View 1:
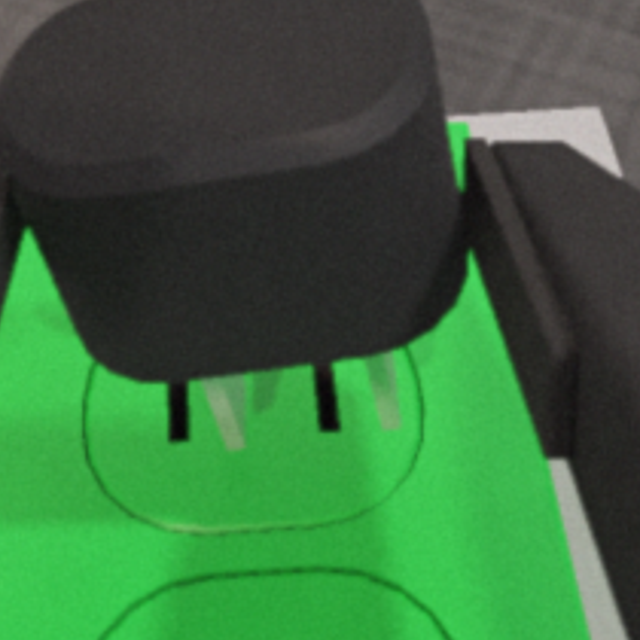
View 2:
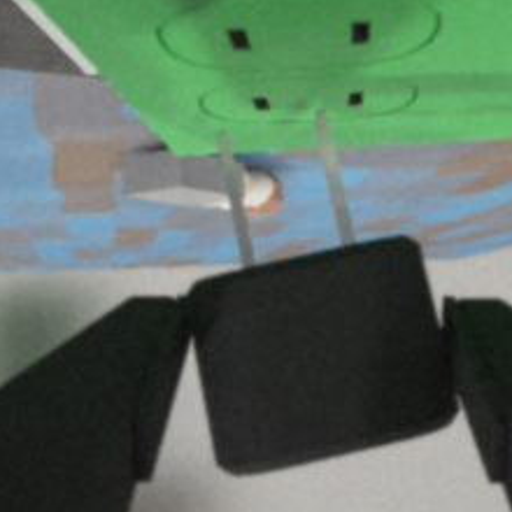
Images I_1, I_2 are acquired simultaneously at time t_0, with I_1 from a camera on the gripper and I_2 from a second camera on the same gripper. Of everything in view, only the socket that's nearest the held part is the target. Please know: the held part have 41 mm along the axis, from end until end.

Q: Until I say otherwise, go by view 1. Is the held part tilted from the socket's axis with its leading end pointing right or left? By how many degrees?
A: right, 10°

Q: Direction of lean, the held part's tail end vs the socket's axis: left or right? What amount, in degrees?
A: left, 10°

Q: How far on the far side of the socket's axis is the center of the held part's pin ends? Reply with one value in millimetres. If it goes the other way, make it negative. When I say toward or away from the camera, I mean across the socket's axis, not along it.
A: -3.2

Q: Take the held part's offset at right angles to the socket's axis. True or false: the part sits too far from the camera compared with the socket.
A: False

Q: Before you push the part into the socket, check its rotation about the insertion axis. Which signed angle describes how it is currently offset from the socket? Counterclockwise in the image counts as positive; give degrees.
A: -3°

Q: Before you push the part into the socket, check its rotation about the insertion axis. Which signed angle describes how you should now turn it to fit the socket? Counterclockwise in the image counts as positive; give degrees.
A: +3°

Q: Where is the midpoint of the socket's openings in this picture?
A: (252, 402)

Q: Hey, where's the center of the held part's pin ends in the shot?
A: (313, 407)

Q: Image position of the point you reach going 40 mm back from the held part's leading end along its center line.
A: (205, 63)

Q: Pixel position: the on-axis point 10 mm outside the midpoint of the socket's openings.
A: (248, 330)

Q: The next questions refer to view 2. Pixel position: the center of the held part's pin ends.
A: (271, 125)

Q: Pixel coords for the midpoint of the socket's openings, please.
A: (308, 101)

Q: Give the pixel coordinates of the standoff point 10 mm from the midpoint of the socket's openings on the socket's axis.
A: (311, 175)

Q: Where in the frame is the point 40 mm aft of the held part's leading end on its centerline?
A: (339, 440)

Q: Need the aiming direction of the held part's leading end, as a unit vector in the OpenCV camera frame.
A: [-0.22, -0.96, 0.19]

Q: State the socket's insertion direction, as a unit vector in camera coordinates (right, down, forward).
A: [-0.05, -0.98, 0.20]

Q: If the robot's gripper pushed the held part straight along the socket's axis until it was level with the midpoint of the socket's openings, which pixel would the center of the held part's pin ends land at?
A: (269, 96)

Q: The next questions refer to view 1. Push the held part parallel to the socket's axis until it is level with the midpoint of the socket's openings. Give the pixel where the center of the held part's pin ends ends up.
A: (313, 434)
